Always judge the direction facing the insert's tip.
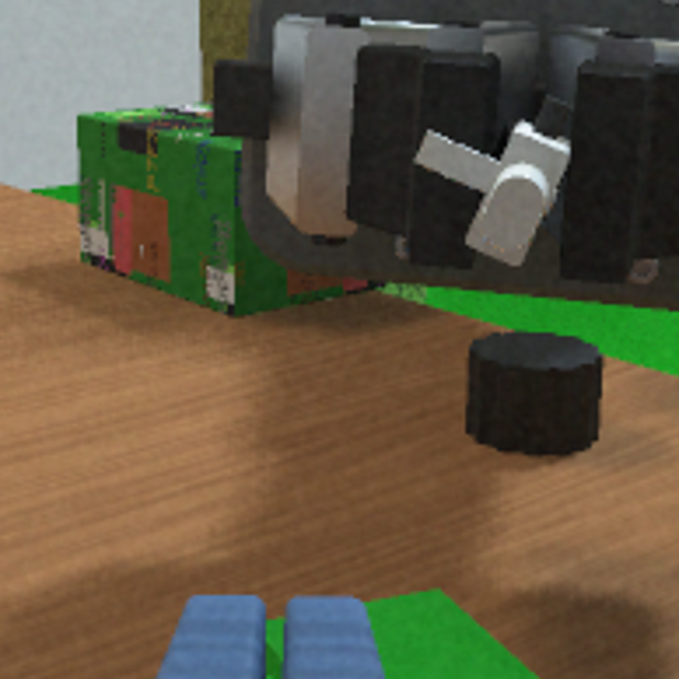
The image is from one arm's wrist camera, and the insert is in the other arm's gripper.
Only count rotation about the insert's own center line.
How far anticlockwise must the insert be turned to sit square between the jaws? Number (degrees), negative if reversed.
19
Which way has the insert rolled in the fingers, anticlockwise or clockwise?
Clockwise
